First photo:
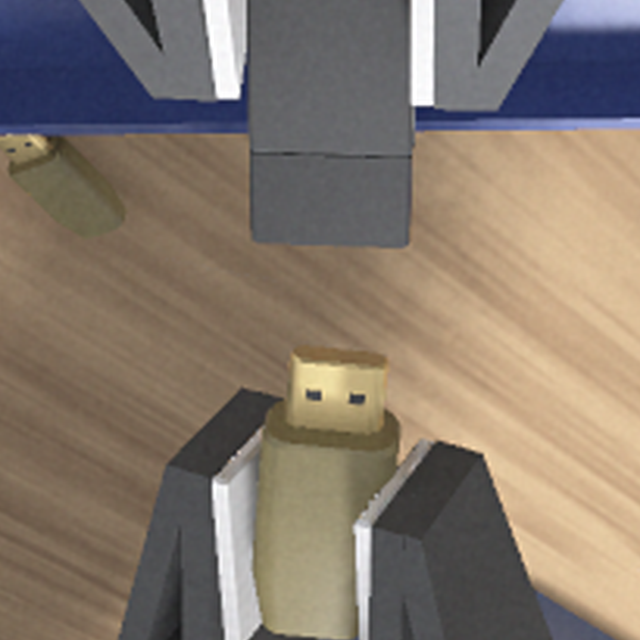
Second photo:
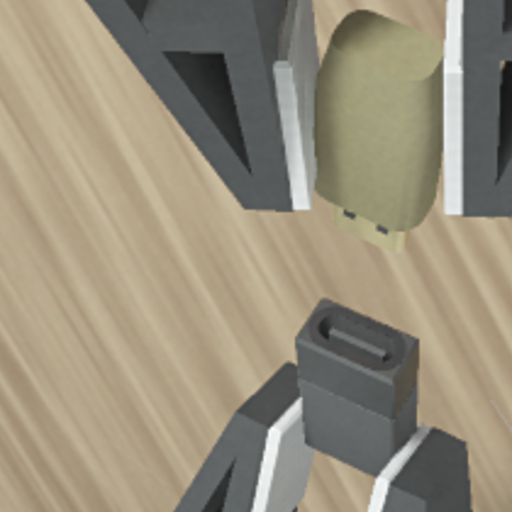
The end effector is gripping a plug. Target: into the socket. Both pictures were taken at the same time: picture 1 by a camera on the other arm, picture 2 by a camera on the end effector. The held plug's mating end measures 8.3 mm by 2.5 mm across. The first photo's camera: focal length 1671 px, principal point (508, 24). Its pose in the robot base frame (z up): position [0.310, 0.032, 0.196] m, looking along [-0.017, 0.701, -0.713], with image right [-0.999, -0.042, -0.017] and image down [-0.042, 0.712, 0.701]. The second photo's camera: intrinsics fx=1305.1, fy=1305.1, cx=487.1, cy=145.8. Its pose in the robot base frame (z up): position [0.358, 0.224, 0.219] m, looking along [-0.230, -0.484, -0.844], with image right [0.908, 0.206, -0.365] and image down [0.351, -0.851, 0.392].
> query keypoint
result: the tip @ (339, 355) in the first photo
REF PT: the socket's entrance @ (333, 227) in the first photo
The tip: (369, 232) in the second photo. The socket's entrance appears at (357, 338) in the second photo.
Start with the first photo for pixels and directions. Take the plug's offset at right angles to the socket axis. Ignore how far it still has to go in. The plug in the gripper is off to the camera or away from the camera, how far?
Away from the camera, 3.7 mm.
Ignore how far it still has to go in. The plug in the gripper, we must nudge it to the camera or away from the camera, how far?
To the camera, 3.7 mm.
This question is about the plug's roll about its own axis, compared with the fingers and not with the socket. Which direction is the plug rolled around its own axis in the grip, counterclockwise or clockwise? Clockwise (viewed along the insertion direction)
clockwise
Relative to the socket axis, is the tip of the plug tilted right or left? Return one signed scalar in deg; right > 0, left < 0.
4
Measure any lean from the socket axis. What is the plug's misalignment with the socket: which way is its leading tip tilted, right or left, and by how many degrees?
Right, 4 degrees
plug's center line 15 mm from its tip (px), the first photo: (325, 499)
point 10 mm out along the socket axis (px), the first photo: (332, 335)
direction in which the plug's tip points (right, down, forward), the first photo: [0.12, -0.92, -0.38]
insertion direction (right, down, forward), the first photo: [0.05, -0.92, -0.39]
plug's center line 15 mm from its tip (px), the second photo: (378, 140)
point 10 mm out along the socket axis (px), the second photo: (355, 285)
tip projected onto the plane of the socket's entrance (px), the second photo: (371, 311)
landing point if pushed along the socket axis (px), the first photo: (341, 204)
